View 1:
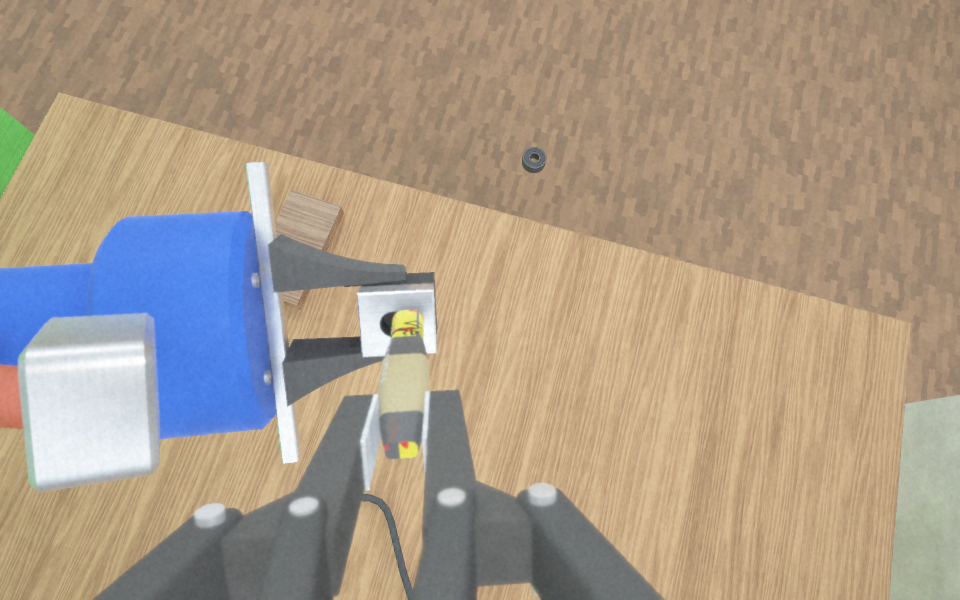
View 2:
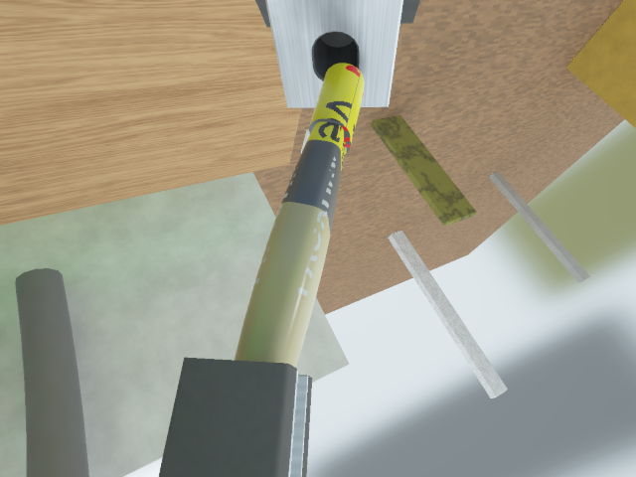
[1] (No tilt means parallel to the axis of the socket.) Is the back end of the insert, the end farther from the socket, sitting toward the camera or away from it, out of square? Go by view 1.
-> Away from it

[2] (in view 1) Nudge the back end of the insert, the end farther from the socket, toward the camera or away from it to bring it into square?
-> Toward the camera

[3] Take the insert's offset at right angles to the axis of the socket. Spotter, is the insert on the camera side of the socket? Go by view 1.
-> Yes

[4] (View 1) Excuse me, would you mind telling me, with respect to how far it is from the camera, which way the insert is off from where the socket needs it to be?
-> Too near the camera

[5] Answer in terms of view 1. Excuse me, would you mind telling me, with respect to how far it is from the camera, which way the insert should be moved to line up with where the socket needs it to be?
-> Farther from the camera

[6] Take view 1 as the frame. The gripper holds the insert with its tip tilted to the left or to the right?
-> The tip is tilted to the left.

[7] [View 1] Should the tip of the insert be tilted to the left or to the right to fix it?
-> The tip should be tilted to the right.

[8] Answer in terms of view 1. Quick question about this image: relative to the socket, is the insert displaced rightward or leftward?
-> It's displaced rightward.

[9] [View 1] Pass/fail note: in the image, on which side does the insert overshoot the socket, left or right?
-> Right
